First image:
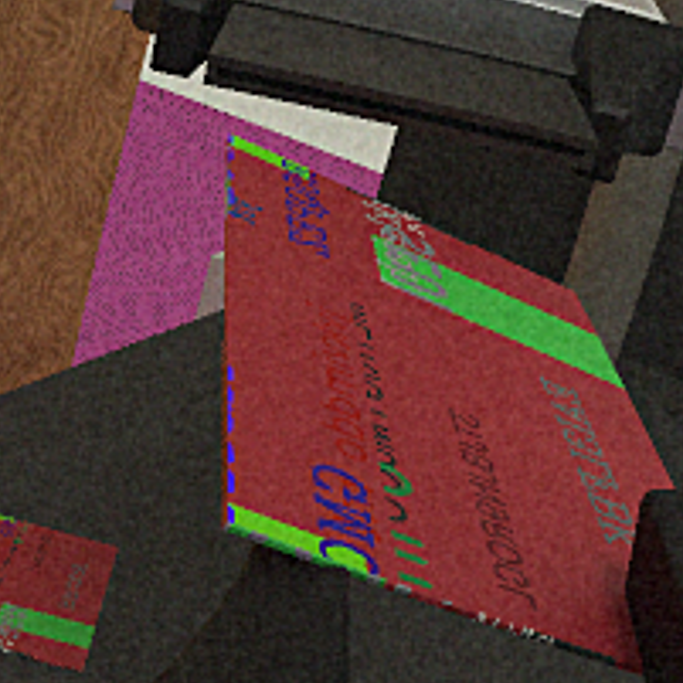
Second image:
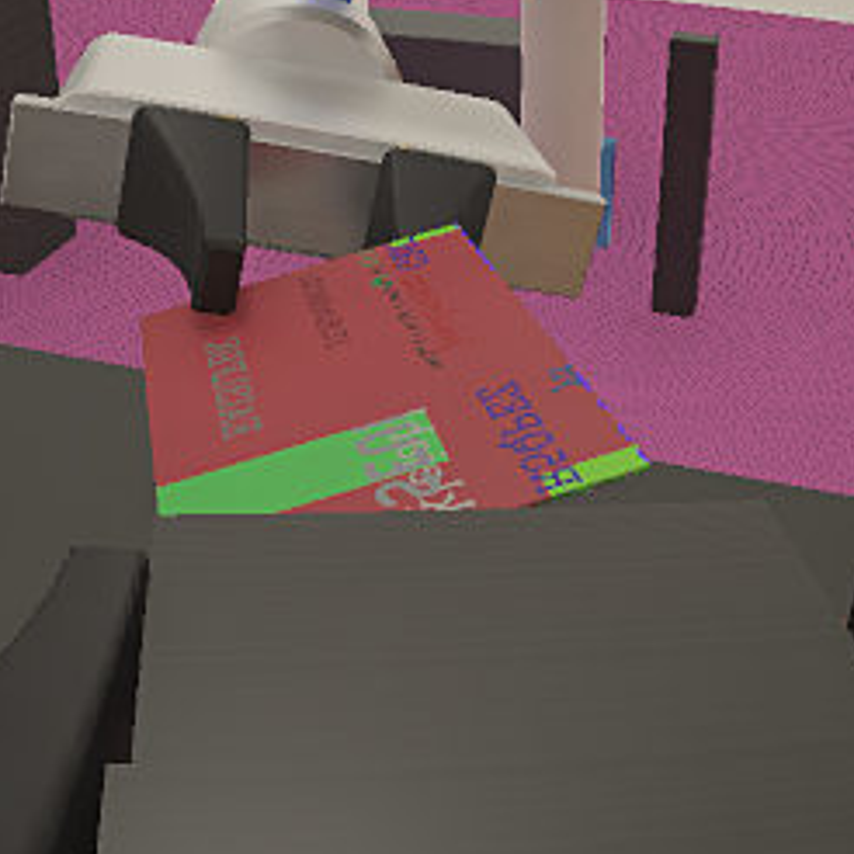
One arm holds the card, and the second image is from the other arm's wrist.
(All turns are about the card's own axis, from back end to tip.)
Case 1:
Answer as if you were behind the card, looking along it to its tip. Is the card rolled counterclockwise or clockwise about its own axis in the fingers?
clockwise
